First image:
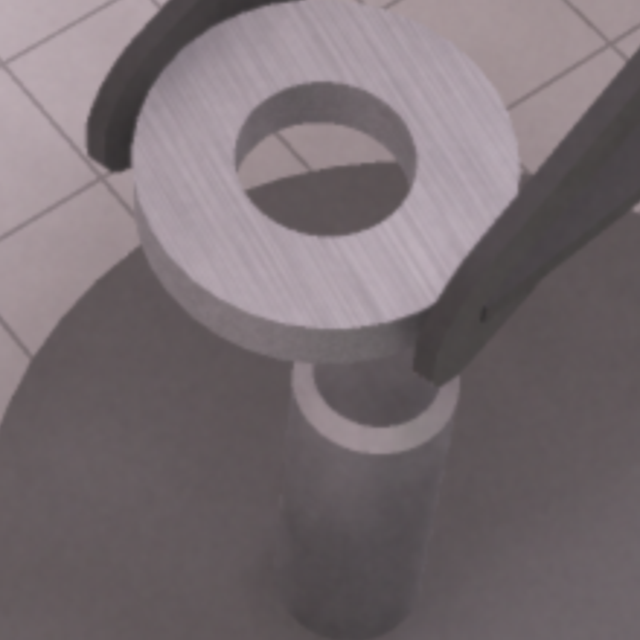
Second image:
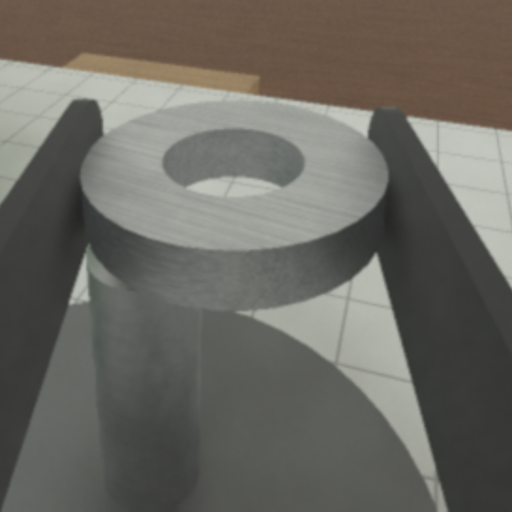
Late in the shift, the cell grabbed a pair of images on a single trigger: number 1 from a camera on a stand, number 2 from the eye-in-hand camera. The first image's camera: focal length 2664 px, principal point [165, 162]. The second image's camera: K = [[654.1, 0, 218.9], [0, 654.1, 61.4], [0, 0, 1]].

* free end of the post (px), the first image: [377, 370]
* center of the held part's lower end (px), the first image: [321, 198]
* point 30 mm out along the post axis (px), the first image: [400, 210]
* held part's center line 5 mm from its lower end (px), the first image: [324, 172]
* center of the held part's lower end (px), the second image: [233, 211]
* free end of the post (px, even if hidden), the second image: [143, 240]
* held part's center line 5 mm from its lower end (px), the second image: [233, 178]
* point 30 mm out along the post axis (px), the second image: [137, 54]
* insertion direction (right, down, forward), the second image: [-0.01, 0.93, 0.37]
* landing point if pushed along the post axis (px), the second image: [231, 277]
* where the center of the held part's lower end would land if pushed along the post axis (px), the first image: [316, 254]
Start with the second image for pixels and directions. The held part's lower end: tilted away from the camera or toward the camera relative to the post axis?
toward
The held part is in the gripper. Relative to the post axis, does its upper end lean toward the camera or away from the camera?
away
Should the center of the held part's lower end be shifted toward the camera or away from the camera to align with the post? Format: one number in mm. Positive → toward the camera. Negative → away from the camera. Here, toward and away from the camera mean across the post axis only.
-9
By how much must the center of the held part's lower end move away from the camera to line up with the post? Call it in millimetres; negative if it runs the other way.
9
